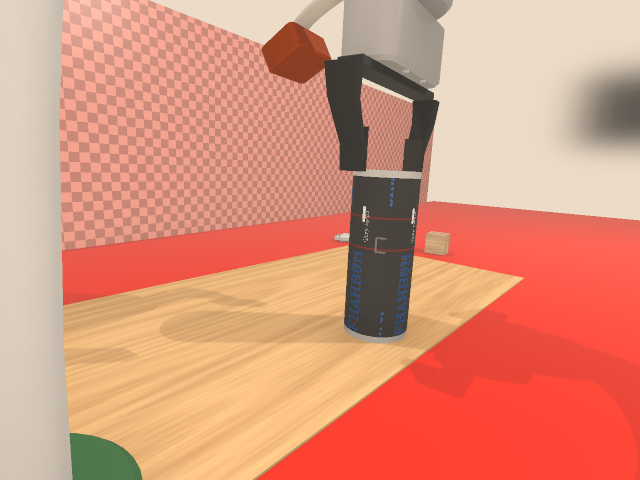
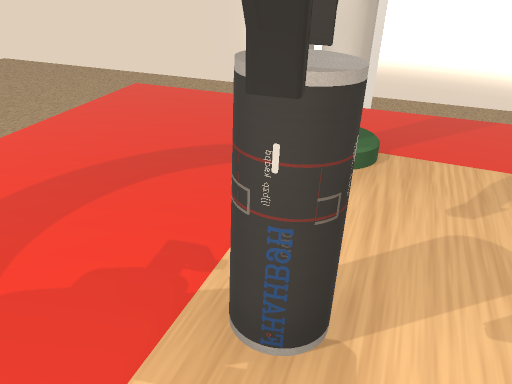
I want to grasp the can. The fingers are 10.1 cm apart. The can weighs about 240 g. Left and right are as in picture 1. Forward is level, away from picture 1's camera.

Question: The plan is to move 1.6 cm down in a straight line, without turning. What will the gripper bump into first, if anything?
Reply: Nothing
